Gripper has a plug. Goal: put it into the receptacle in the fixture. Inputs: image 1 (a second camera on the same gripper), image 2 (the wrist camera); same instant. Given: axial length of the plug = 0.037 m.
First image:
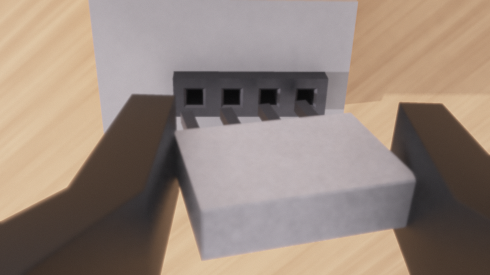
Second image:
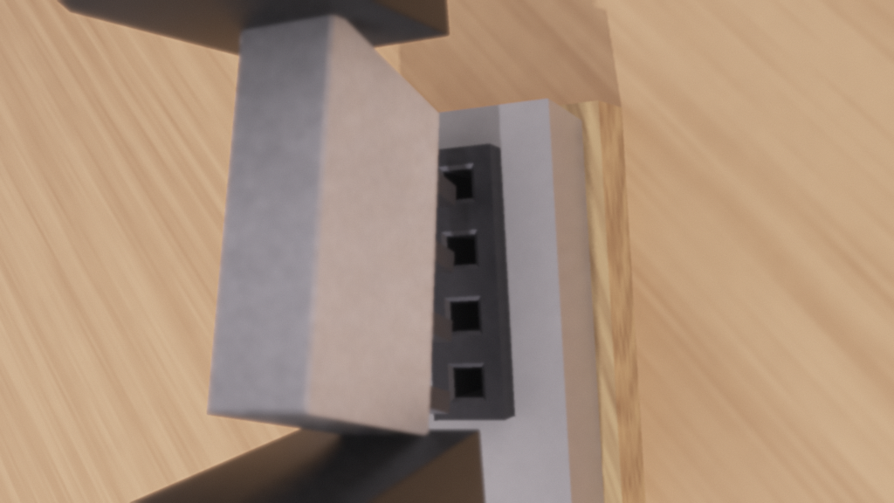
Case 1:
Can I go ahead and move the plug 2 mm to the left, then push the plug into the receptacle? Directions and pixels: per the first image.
No. That move goes the wrong way. Swing the plug's back end 12 degrees to the left and 2 degrees nearer to the camera, pivoting on its leading end. Shift the plug 2 mm to the right. Then guide it straight in.
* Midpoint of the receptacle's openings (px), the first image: (250, 98)
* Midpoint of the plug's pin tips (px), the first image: (244, 111)
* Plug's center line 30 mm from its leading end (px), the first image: (296, 192)
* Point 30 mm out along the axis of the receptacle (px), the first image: (262, 172)
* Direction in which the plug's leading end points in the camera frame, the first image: [-0.27, -0.47, 0.84]
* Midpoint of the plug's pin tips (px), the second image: (443, 297)
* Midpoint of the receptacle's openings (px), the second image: (461, 283)
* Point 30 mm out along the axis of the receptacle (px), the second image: (346, 284)
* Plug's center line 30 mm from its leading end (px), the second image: (314, 227)
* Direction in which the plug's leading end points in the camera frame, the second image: [0.37, 0.24, 0.90]
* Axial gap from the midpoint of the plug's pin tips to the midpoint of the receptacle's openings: 6 mm
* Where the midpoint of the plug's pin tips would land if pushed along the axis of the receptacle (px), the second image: (462, 296)
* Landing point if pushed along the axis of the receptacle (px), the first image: (243, 98)
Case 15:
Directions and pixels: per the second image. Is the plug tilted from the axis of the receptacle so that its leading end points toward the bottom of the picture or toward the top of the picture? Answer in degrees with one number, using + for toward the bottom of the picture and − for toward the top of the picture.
+12
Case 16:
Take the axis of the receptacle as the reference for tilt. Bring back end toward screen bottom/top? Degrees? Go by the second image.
Toward screen bottom, 12°
